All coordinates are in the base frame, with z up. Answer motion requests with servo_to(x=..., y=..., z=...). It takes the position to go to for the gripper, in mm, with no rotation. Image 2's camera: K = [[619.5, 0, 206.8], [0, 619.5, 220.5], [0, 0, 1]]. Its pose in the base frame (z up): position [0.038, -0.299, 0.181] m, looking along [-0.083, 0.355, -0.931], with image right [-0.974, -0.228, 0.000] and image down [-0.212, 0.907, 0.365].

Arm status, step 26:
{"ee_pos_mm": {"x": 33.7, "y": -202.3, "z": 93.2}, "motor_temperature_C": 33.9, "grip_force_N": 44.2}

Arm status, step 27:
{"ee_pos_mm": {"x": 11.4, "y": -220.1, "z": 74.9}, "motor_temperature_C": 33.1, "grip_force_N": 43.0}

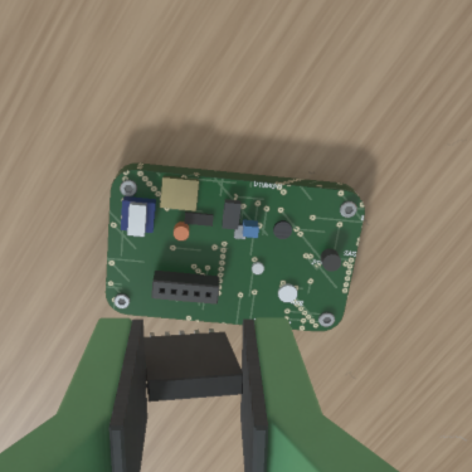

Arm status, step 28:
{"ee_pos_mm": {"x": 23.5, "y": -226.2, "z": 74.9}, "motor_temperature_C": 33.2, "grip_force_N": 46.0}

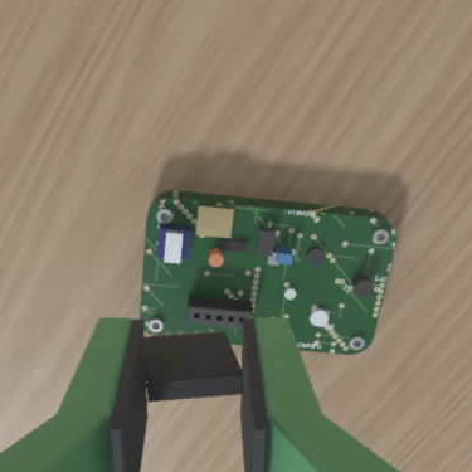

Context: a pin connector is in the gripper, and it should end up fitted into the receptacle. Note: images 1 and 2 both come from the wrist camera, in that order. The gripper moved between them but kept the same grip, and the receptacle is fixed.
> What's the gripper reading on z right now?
74.9 mm
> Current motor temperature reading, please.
33.2 C
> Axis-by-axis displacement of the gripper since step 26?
{"x": -10.2, "y": -23.9, "z": -18.3}
